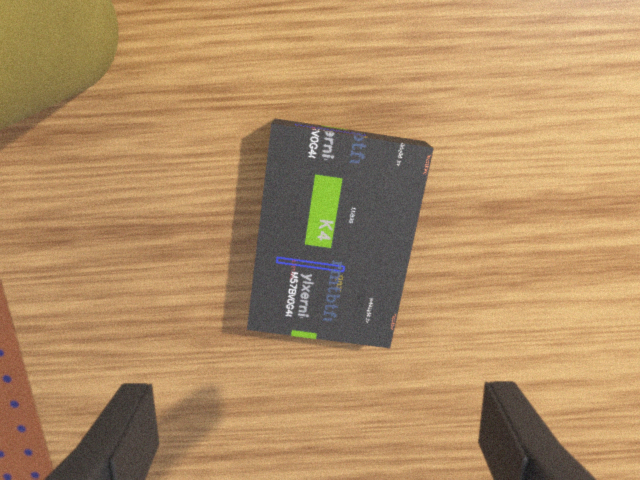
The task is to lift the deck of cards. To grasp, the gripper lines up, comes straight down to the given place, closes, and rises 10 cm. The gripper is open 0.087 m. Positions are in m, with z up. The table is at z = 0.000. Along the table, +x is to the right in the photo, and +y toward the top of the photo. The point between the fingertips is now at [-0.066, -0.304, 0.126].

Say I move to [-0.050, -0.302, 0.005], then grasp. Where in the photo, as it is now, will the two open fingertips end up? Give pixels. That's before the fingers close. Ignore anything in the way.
[261, 252] and [444, 251]

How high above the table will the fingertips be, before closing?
0.005 m

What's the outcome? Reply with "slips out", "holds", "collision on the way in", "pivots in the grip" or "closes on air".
collision on the way in

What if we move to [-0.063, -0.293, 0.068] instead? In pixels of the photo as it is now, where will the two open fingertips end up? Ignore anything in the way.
[207, 288] and [448, 287]

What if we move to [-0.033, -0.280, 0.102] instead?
[284, 294] and [577, 292]
